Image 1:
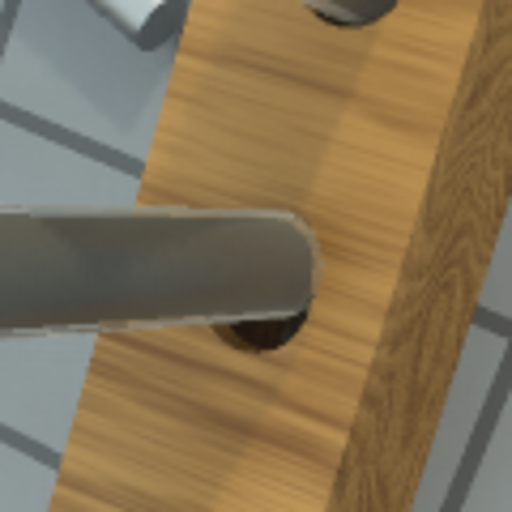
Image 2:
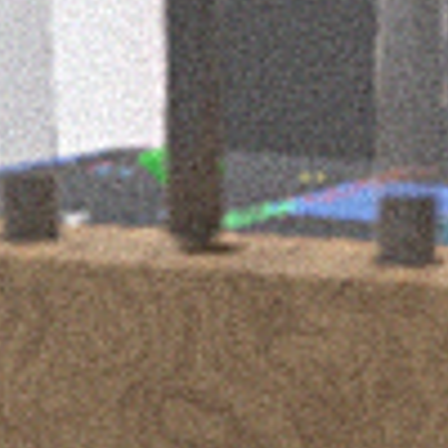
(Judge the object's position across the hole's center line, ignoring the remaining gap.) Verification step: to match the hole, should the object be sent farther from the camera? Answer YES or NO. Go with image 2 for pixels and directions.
NO
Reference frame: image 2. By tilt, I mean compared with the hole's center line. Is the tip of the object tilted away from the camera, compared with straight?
Yes
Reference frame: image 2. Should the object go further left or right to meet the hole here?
right
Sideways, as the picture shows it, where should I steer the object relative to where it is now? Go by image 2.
Further right
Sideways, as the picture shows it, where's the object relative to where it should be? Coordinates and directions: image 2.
Too far left
